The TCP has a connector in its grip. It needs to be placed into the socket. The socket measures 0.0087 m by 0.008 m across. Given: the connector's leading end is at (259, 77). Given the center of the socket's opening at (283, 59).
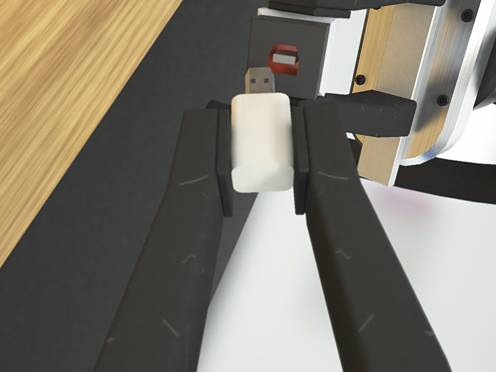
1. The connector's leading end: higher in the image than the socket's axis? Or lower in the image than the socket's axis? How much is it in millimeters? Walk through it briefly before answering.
Tip at (259, 77), socket at (283, 59)
Gap along the axis ≈ 5.5 mm
Pushed straight in, it lands at (263, 74)
Its miss has a component of 15.1 px toward the bottom of the picture
Scale that way ≈ 3.56 px/mm
Offset = 15.1 / 3.56 = 4.2 mm
Final answer: 4.2 mm lower
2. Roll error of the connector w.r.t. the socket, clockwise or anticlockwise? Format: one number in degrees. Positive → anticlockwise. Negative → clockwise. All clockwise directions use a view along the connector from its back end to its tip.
5
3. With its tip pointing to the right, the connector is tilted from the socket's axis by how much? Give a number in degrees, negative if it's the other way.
-13
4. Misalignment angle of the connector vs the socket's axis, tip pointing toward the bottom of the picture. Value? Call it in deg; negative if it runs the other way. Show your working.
Tip at (259, 77)
30 mm back along its center line: (262, 160)
If it were straight, that would be at (229, 100)
The difference has a component of 63.6 px toward the bottom of the picture
At about 4.18 px/mm, that's 63.6 / 4.18 = 15.2 mm
Its back end leans asin(15.2 / 30) = 30° that way, so its tip points toward the top of the picture
Final answer: -30
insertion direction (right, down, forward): [0.24, -0.39, 0.89]
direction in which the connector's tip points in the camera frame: [-0.01, -0.81, 0.59]
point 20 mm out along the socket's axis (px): (269, 71)
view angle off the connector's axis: 41 deg
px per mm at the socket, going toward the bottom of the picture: 3.6
